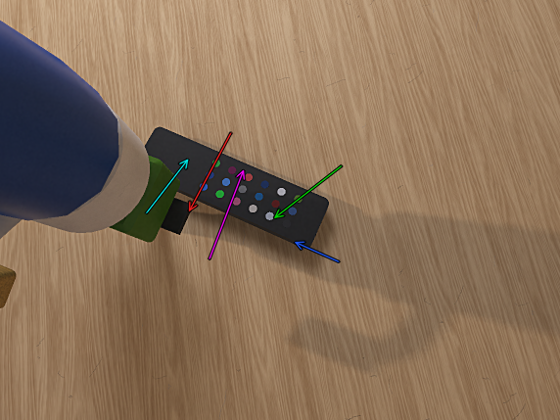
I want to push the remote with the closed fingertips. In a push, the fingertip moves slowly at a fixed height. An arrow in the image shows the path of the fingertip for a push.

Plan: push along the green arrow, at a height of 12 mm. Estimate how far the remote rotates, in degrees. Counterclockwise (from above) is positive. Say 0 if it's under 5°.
-23
